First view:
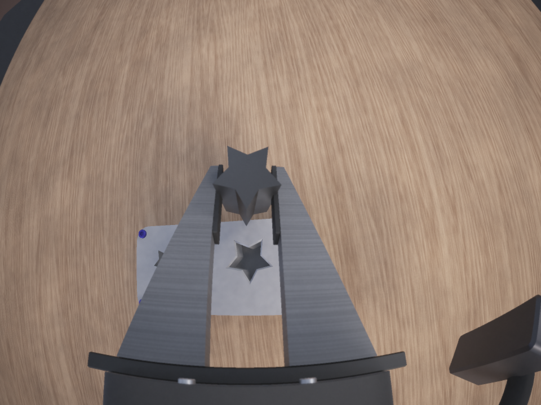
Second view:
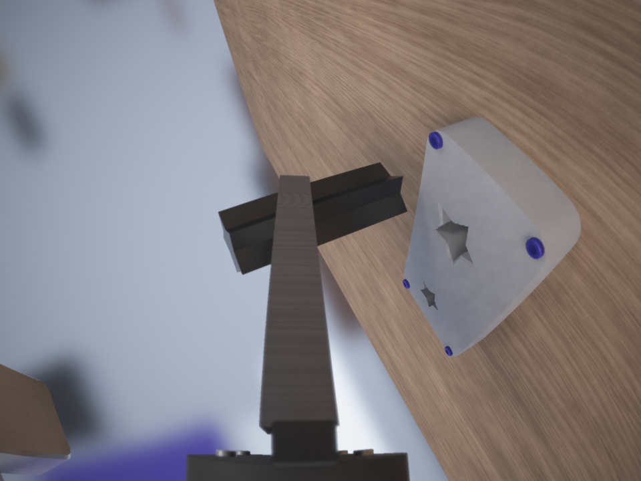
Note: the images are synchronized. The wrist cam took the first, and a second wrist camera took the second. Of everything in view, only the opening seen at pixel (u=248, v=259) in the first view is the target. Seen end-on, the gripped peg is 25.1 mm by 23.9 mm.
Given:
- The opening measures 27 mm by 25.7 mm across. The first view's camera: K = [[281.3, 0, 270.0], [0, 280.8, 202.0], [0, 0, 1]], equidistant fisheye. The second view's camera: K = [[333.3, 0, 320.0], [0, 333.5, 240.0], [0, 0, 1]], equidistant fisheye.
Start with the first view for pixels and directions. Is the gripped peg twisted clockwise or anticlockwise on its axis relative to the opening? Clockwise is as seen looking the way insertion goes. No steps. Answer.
Clockwise

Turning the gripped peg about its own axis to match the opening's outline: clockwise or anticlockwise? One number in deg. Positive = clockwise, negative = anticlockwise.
-3

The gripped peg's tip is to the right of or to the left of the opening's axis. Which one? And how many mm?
0.6 mm right

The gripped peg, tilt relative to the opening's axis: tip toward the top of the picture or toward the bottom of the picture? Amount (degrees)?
4° up

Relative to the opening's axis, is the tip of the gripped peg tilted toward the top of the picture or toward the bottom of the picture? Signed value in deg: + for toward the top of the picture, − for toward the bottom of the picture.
4

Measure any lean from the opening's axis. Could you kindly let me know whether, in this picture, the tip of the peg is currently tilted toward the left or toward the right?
The tip is tilted toward the left.

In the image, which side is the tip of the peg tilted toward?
Left

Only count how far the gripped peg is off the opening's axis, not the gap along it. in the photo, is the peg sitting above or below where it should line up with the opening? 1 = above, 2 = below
1

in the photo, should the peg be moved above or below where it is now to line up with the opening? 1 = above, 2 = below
2
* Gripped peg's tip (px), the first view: [246, 205]
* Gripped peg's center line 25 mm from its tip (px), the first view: [246, 197]
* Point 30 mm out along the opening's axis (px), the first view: [236, 257]
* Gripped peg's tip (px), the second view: [389, 190]
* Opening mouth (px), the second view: [452, 238]
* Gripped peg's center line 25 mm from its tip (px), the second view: [341, 206]
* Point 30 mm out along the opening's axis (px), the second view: [390, 270]
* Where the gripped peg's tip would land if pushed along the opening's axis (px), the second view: [409, 182]
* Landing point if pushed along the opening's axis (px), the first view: [250, 208]

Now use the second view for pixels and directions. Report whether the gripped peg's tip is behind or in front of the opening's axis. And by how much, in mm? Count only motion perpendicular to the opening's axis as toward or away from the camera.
14.5 mm behind
